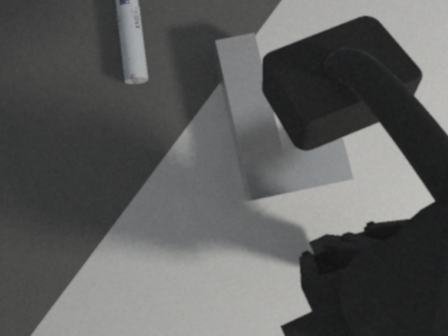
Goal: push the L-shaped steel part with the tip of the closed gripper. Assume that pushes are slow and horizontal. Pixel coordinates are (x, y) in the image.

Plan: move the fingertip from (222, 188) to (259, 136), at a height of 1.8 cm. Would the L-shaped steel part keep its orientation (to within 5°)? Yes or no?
No
